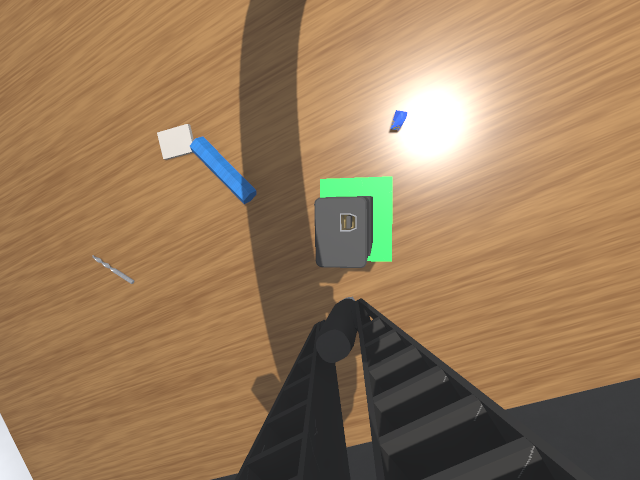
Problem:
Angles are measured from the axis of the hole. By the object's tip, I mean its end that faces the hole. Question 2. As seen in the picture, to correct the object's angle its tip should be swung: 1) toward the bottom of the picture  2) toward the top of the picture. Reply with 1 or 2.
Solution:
2
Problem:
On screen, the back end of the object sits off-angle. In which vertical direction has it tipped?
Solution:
Up
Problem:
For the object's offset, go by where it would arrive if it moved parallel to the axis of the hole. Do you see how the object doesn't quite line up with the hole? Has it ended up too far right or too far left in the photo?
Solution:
It's ended up too far right.
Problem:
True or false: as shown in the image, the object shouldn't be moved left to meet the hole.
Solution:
False
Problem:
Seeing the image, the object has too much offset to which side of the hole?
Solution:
The right
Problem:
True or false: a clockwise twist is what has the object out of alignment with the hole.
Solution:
False
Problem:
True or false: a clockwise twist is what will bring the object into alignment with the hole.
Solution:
True
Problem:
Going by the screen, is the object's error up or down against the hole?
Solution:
The error is down on the screen.
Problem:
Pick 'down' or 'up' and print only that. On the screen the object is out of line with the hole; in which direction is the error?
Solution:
down
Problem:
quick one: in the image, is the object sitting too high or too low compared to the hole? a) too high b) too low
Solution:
b
